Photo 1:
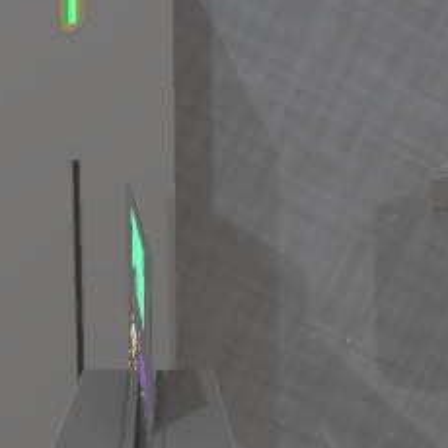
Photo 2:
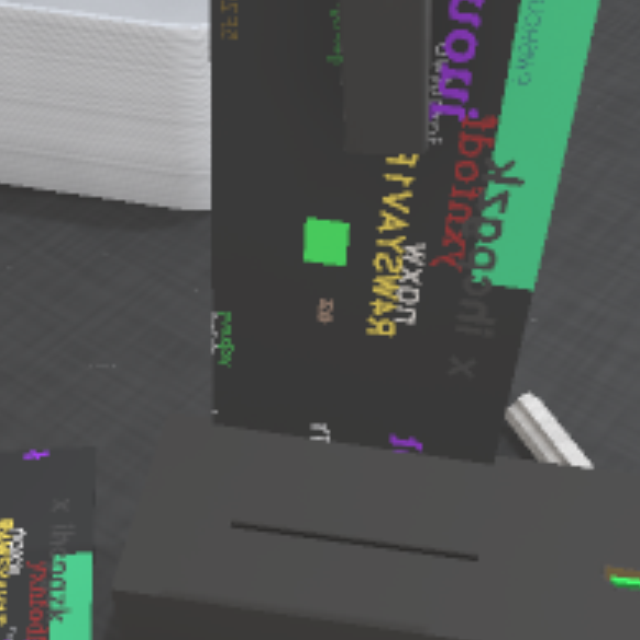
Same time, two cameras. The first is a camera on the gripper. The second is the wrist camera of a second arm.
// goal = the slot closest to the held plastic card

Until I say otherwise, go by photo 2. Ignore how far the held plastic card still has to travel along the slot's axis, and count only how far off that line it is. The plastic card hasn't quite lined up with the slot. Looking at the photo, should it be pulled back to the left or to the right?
It should be pulled back to the right.

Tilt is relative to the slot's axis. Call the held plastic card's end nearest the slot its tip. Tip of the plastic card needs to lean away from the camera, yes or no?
Yes

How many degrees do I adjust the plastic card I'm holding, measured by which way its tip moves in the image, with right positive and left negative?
2°

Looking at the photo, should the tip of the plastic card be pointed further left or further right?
It should be pointed further right.

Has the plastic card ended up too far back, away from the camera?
No

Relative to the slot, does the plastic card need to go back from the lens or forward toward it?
Back from the lens, 5 mm.
